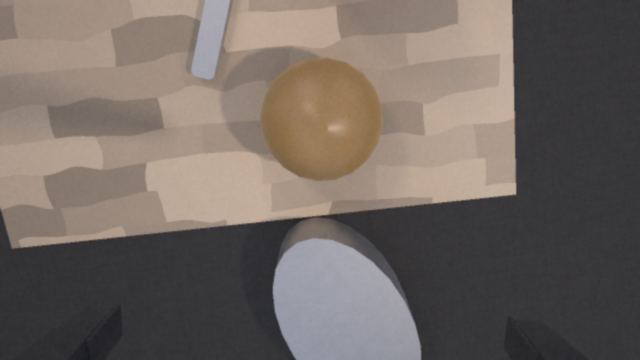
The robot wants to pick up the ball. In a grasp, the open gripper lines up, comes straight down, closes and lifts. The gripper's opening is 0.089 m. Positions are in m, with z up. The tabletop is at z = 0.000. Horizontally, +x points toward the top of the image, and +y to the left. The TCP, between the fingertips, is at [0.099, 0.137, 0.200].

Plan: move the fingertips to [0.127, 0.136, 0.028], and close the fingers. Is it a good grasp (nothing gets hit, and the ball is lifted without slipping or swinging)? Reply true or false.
true

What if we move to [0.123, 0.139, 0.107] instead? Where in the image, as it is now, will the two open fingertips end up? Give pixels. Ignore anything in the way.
[203, 147] and [422, 155]
